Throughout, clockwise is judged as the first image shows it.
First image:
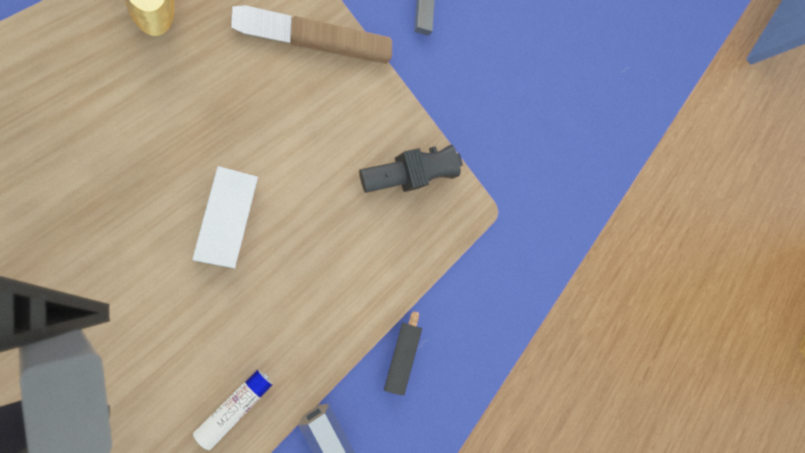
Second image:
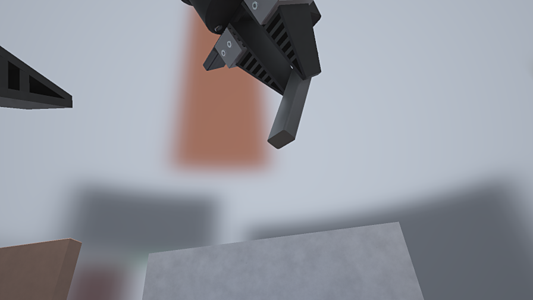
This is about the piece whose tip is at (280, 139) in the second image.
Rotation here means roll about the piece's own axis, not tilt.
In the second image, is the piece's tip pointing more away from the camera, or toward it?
Toward
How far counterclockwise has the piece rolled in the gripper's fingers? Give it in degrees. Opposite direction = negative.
5
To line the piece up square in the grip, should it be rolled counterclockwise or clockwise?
Clockwise
